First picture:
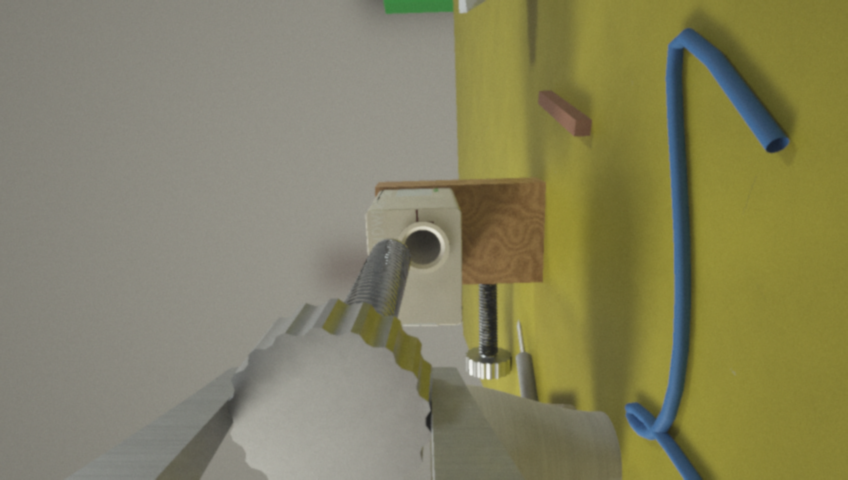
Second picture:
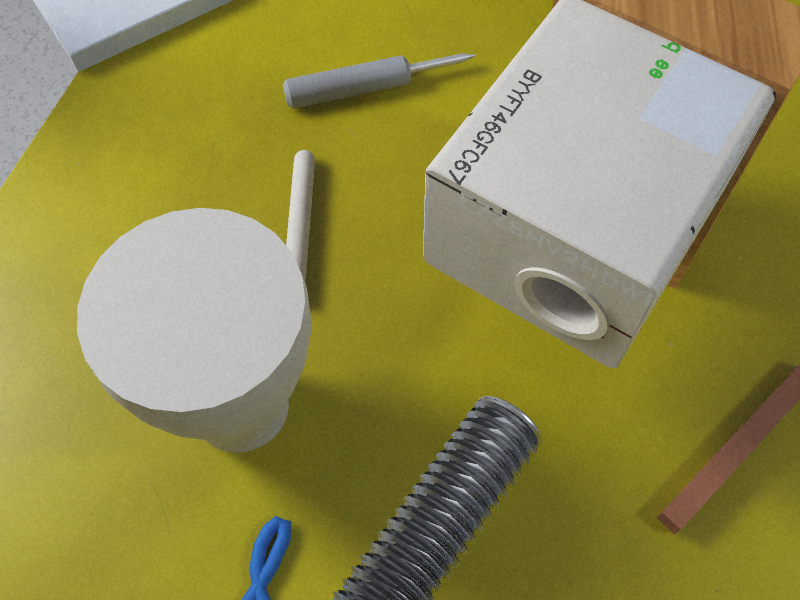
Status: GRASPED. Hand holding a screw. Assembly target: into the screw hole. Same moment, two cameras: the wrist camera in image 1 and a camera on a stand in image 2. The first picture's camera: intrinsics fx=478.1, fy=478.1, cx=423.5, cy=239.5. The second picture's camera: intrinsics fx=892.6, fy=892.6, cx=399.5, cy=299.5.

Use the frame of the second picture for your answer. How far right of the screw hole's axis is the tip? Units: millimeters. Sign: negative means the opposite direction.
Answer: 5.6
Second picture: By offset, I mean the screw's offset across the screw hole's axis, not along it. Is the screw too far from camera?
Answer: No
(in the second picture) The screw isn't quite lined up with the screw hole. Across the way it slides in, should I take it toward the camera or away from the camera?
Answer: away
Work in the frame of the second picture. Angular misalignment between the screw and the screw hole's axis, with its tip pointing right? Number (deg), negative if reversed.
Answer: 2.8
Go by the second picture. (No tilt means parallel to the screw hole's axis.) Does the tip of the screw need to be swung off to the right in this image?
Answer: No.
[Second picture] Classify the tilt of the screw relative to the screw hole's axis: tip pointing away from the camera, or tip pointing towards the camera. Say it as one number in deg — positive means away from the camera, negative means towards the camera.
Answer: 3.1
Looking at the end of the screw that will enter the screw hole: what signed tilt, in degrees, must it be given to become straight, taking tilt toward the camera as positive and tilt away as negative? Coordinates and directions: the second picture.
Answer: 3.1°
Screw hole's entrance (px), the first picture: (422, 248)
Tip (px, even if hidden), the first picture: (390, 257)
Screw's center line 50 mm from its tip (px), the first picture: (374, 301)
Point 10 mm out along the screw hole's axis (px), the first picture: (422, 252)
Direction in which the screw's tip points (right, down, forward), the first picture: [0.06, -0.29, 0.96]
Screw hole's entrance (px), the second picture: (559, 306)
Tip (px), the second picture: (510, 420)
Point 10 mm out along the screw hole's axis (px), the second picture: (542, 332)
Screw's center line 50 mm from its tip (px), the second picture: (392, 584)
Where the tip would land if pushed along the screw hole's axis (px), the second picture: (591, 295)
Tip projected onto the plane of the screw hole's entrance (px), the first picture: (396, 236)
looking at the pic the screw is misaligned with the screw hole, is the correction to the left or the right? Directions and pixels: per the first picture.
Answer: to the right
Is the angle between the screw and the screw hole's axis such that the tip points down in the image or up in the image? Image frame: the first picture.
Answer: Up
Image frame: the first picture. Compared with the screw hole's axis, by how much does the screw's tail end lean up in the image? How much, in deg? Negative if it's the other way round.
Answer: -2.6
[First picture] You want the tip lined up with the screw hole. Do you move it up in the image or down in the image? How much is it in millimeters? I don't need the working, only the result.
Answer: Down, 6.7 mm
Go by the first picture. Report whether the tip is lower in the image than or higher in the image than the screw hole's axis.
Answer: Higher
